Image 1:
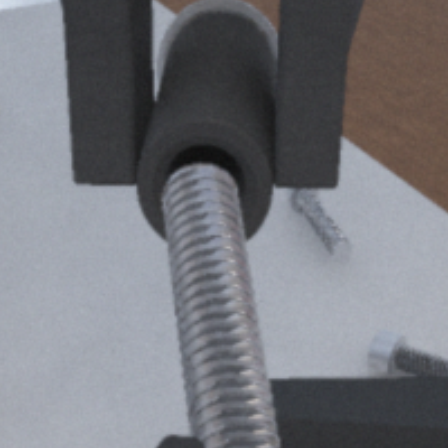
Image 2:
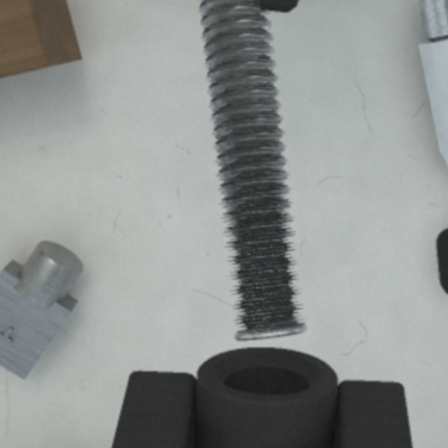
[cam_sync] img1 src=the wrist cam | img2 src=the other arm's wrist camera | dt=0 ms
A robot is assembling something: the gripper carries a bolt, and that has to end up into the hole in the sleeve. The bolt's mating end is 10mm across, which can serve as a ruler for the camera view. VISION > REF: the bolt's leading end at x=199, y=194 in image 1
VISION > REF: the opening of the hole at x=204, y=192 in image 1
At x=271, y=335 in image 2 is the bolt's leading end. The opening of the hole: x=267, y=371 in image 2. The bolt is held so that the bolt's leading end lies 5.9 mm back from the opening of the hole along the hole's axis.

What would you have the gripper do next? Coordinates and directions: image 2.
Tilt the bolt's rear end 9 degrees right and 16 degrees towards the camera, pivoting on its leading end. Move the bolt 2.5 mm away from the camera. Then guide it straight in.
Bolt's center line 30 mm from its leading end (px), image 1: x=226, y=383
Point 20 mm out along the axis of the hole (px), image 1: x=193, y=270
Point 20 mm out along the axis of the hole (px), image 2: x=274, y=224
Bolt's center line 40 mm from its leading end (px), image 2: x=237, y=39
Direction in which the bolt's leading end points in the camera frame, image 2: [0.12, 0.98, -0.15]
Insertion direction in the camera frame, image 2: [-0.05, 0.99, 0.13]
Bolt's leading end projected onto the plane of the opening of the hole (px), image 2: x=268, y=379
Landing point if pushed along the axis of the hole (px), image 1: x=202, y=173
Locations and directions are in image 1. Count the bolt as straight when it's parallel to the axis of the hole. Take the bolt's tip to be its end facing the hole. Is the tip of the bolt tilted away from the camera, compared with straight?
No
